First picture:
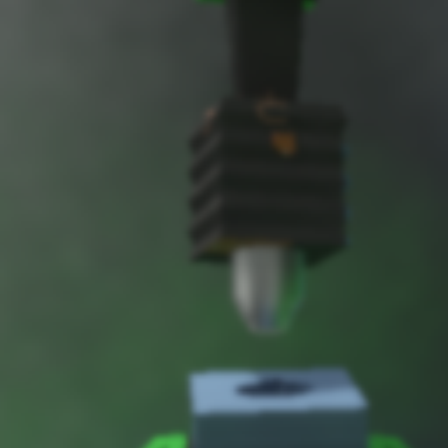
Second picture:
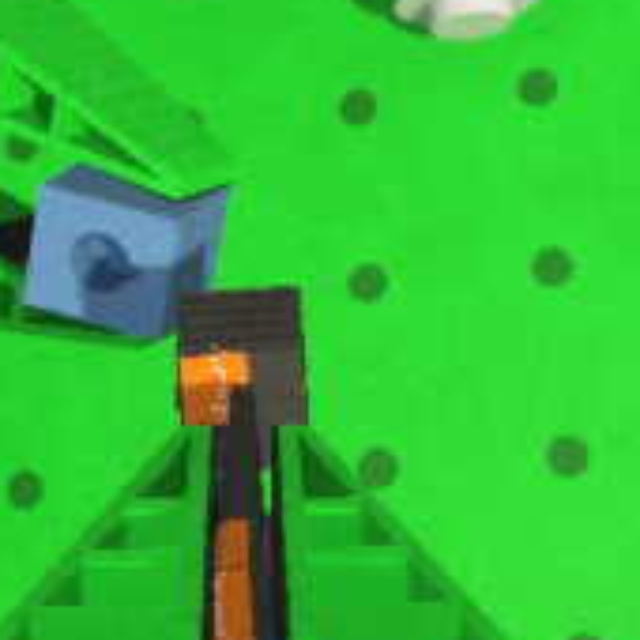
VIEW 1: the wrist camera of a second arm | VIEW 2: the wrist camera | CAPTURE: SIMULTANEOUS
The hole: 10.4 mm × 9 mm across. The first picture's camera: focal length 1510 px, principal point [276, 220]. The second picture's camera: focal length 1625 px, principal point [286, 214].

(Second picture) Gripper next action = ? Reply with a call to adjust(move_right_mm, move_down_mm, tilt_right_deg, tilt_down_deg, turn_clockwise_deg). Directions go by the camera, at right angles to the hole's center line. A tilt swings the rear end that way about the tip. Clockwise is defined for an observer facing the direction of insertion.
adjust(-21.9, -5.1, -17, -5, 14)
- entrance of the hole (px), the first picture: [274, 389]
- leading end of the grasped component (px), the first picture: [268, 331]
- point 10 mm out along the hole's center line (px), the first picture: [272, 299]
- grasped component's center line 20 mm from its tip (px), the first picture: [266, 175]
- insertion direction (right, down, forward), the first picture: [0.02, 1.00, 0.09]
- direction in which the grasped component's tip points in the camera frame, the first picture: [0.01, 0.98, -0.22]
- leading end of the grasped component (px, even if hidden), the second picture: [244, 318]
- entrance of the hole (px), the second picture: [99, 263]
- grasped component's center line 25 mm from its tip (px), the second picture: [244, 402]
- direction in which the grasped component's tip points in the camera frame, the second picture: [-0.03, -0.34, 0.94]
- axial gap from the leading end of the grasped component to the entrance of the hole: 3 mm
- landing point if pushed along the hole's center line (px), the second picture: [250, 312]
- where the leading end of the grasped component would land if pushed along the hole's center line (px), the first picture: [268, 352]

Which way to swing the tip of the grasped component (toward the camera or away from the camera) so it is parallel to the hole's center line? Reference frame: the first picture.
away

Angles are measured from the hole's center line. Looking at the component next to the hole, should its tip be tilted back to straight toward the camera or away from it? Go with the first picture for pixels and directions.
Its tip should be tilted back away from the camera.
